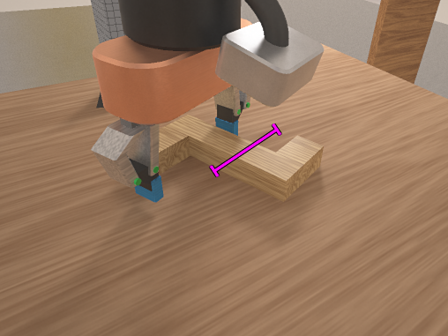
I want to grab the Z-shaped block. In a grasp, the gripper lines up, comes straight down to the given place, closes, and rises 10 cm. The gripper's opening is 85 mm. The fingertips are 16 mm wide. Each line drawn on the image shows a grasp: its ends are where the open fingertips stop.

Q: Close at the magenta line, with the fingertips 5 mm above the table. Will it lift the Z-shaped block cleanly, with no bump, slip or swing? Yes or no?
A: Yes
